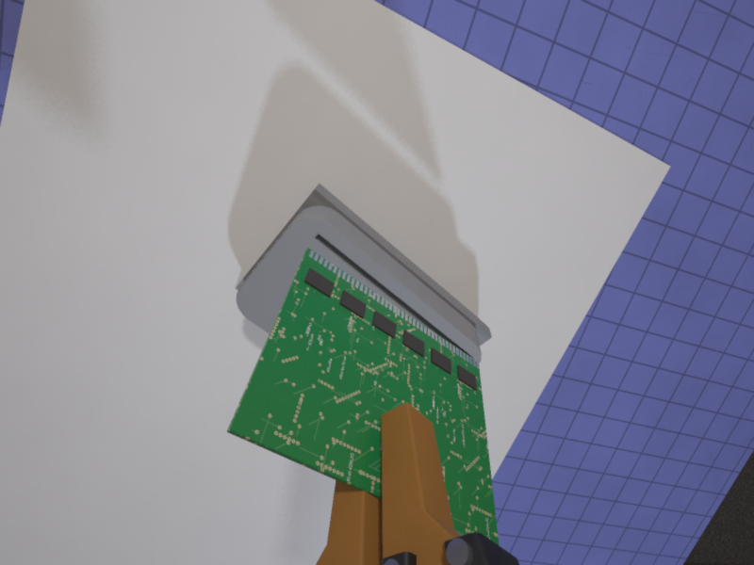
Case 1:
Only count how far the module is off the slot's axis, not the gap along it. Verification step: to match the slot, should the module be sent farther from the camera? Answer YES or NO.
YES
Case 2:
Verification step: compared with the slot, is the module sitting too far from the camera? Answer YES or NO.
NO
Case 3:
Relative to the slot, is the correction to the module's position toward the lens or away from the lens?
Away from the lens
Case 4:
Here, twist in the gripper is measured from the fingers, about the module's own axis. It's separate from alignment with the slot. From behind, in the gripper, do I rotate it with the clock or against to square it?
with
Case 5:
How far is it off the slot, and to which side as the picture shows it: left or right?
1.1 mm to the right
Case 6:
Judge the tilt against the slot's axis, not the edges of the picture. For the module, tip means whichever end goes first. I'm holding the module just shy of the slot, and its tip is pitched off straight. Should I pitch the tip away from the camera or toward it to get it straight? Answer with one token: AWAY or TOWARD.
AWAY
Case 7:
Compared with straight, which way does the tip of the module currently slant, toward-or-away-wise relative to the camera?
Toward the camera
